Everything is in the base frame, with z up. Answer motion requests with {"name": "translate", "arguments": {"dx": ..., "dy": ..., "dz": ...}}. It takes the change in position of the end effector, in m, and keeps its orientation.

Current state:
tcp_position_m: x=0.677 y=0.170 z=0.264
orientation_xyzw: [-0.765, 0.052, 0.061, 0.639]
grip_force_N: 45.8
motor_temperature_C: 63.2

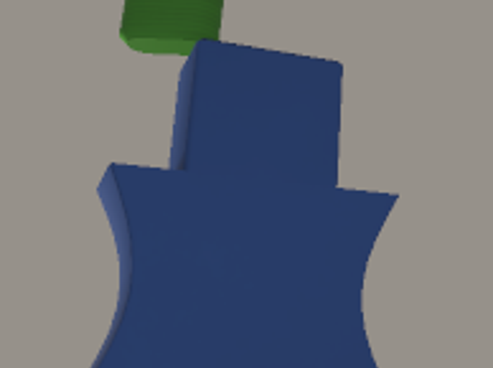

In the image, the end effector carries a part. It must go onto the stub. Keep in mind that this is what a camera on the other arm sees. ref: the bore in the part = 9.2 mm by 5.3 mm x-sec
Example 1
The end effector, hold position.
{"name": "translate", "arguments": {"dx": 0.000, "dy": 0.000, "dz": 0.000}}
